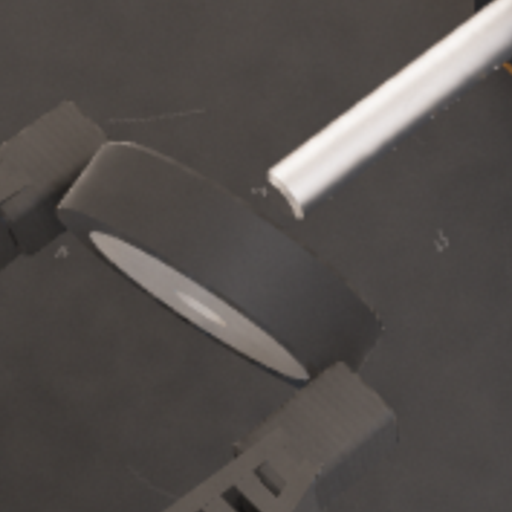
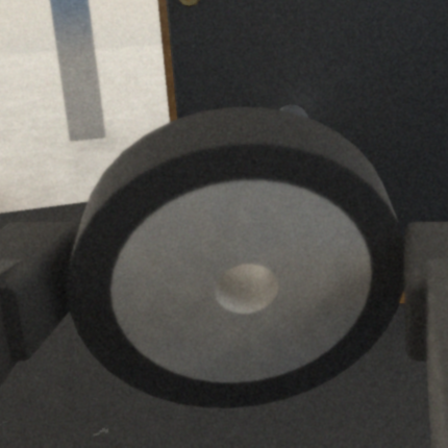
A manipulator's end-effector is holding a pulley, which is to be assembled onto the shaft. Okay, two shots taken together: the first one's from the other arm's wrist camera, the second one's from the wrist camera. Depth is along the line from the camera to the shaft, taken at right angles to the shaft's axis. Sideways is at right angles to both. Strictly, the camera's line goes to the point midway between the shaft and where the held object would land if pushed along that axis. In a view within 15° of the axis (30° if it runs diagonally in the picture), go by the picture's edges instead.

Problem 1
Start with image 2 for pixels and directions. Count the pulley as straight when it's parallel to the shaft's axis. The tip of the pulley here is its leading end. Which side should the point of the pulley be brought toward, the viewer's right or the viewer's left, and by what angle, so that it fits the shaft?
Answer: The viewer's right, 17°

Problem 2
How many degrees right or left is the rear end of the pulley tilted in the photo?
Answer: 17° right.

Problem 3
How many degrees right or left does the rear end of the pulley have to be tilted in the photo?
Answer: 17° left.

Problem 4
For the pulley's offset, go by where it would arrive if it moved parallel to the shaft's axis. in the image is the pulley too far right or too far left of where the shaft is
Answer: too far right

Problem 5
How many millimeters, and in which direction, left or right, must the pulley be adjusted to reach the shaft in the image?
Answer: 1.7 mm, left

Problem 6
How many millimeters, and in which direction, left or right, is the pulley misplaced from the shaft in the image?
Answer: 1.7 mm, right

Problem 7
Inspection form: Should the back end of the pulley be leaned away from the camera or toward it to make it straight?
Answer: The back end should be leaned 4° toward the camera.

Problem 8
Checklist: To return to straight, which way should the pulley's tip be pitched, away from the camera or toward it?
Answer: The tip should be pitched 4° away from the camera.

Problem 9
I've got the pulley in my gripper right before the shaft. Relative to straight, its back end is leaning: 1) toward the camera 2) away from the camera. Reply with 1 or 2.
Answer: 2

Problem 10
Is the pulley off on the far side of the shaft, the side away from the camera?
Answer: No
